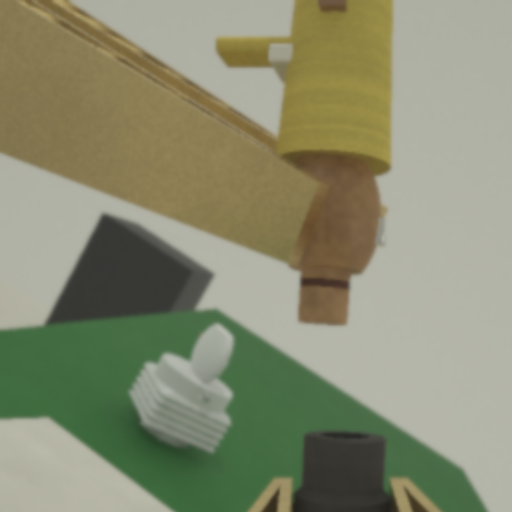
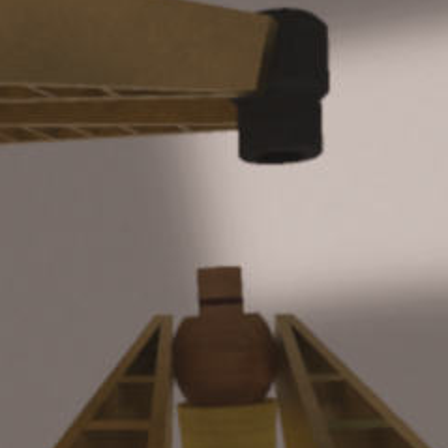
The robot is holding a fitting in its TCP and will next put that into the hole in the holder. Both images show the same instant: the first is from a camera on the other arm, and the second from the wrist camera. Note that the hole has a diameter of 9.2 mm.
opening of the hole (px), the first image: (345, 435)
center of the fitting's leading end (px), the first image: (322, 323)
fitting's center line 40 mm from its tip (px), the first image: (339, 62)
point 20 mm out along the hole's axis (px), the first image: (350, 324)
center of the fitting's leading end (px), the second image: (218, 267)
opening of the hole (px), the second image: (280, 156)
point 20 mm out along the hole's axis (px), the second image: (284, 266)
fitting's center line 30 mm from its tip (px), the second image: (228, 429)
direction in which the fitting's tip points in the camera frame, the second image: [-0.06, -1.00, -0.03]
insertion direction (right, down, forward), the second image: [-0.03, -1.00, -0.01]
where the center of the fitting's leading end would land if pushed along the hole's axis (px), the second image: (215, 159)
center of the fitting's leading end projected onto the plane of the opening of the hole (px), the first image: (317, 441)

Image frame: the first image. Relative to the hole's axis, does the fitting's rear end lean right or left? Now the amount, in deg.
right, 1°

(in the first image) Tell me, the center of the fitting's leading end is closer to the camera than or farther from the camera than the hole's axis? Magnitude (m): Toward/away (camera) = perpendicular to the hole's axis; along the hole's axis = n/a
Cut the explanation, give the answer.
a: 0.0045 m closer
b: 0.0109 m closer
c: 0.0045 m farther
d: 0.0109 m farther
b

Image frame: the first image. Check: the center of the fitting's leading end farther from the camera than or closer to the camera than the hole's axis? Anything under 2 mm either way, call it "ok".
closer

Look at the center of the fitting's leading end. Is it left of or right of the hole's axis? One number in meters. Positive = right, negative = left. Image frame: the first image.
-0.0048

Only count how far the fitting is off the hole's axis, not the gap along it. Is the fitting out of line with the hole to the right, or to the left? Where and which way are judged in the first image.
left

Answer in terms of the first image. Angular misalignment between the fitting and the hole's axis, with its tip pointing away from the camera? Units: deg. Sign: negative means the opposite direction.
-1
